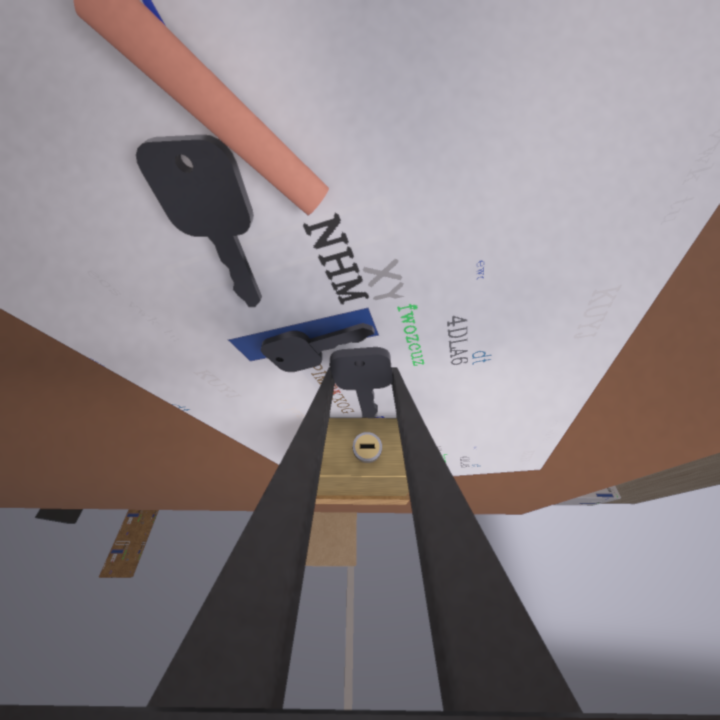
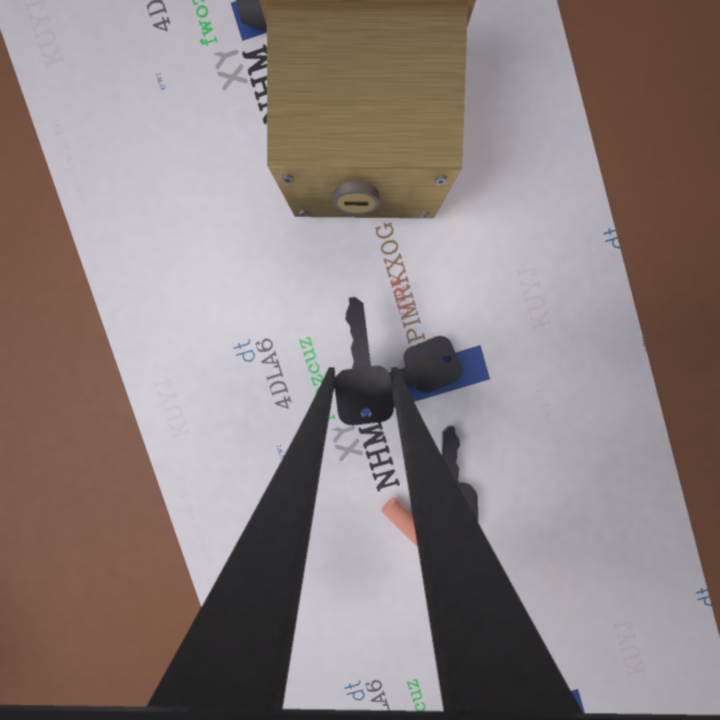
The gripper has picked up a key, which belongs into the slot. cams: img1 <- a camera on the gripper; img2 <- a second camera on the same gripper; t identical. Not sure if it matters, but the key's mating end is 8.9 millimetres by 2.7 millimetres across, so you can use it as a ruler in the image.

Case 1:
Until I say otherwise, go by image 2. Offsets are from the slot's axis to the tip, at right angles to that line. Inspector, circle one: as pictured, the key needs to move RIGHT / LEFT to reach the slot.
Right
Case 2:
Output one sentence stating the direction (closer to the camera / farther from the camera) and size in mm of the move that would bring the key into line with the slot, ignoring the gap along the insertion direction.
Move it 2.8 mm closer to the camera.
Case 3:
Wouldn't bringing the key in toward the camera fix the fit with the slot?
Yes
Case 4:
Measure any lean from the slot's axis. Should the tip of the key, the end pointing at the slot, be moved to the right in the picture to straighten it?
Yes
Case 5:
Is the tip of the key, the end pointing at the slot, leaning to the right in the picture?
No
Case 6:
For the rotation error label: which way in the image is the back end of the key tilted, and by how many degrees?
Right, 8°
